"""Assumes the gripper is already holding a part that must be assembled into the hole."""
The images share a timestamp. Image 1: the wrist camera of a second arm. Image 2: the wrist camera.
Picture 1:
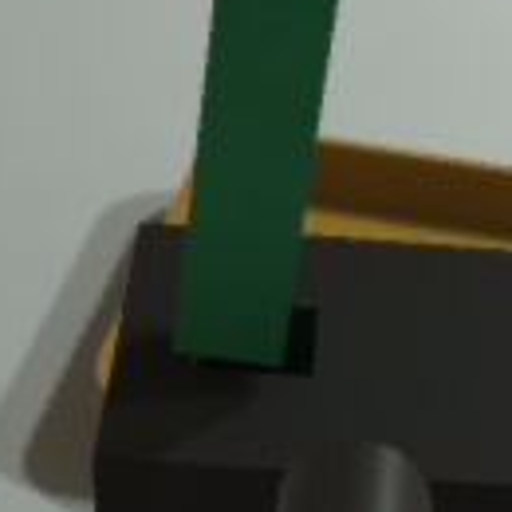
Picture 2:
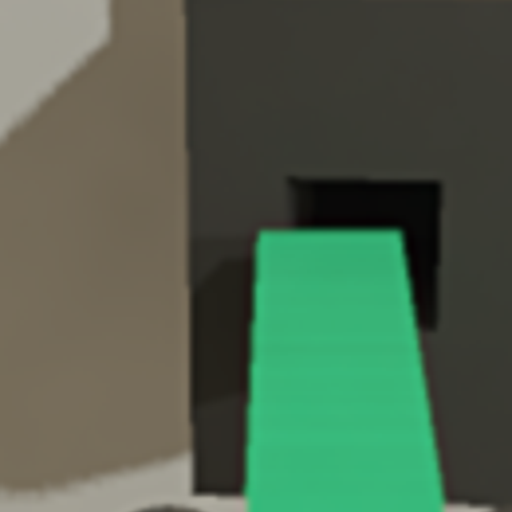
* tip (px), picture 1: (230, 328)
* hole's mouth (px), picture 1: (255, 337)
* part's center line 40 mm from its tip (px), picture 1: (266, 64)
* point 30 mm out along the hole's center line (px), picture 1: (262, 146)
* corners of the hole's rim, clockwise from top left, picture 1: (200, 299), (318, 307), (312, 377), (189, 368)
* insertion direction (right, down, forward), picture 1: [-0.09, 0.76, 0.64]
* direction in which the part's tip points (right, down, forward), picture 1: [-0.18, 0.75, 0.63]
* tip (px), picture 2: (328, 299)
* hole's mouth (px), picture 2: (362, 255)
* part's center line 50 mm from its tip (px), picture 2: (337, 471)
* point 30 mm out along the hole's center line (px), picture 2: (342, 343)
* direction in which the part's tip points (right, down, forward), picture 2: [0.00, -0.42, 0.91]
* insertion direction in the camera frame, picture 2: [0.09, -0.42, 0.90]
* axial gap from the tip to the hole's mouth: 3.8 mm
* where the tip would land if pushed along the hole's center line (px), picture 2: (331, 288)
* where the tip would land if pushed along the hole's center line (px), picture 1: (229, 352)
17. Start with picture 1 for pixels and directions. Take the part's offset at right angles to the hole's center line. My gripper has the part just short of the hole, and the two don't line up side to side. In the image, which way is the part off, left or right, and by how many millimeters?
Left, 3.4 mm
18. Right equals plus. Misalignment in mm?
-3.4 mm
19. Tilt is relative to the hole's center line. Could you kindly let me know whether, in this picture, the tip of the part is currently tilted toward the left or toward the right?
The tip is tilted toward the left.
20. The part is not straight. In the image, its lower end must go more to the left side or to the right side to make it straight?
right
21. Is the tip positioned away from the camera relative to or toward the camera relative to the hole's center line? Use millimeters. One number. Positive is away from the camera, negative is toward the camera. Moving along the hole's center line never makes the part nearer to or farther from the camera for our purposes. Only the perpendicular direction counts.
-3.6
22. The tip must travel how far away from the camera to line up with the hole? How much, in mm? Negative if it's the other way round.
3.6
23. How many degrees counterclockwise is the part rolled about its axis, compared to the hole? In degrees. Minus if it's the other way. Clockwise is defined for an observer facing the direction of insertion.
0.3
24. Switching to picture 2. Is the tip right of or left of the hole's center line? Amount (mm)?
left, 2.4 mm
